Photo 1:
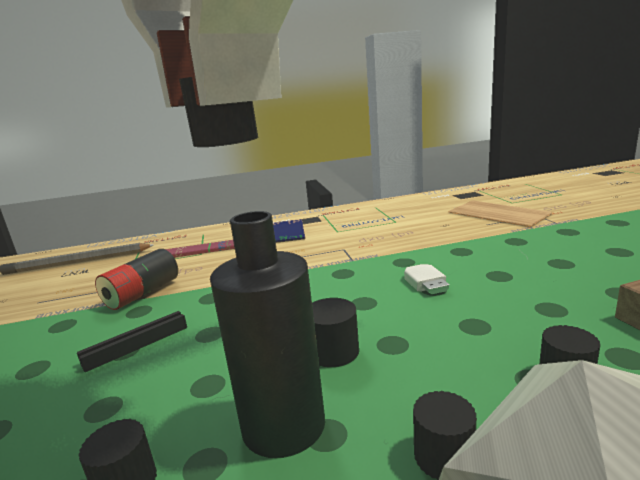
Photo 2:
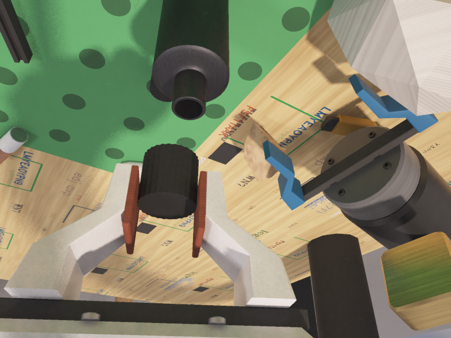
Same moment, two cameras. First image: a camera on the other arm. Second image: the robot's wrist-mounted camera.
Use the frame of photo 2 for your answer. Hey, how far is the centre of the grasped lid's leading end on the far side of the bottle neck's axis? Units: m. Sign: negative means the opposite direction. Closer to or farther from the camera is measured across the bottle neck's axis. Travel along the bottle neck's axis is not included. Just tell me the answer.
0.0020
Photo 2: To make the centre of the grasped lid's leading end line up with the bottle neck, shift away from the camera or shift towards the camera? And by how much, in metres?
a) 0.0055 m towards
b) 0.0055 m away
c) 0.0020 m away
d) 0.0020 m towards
d
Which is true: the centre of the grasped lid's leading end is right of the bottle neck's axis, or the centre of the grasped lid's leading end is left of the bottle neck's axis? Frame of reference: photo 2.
Left
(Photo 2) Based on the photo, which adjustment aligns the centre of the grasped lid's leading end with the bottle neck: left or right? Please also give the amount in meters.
Right, 0.0052 m
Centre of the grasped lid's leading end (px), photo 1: (226, 141)
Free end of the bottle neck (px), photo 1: (250, 217)
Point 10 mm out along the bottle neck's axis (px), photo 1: (246, 188)
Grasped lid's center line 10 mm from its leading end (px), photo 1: (220, 109)
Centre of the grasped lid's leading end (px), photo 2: (171, 159)
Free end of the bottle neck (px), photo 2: (188, 109)
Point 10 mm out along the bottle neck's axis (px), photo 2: (187, 127)
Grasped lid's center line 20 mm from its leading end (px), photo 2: (167, 205)
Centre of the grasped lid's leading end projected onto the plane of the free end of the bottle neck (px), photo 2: (176, 111)
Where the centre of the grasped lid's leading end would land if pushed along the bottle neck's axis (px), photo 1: (238, 215)
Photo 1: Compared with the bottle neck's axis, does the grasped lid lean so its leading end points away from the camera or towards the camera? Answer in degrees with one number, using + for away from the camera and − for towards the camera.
0.4
